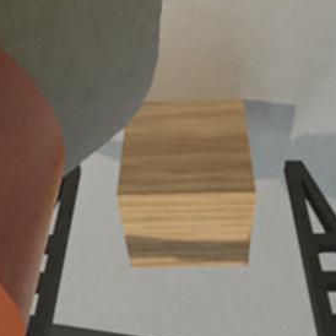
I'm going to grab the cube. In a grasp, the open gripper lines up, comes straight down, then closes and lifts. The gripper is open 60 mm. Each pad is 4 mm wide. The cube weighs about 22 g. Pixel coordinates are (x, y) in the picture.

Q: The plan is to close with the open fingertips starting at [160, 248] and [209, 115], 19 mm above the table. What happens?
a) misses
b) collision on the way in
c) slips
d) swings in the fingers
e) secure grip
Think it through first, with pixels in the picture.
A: Way in: clear.
The fingers overlap it by 14 mm from their tips.
Width at the pads: 34 mm
Once gripped, the pads press on it about 15° from head-on.
Weight: about 22 g
Center of mass: [187, 182], 2 mm horizontally from the middle of where it's gripped
The pads can hold that.
Answer: e
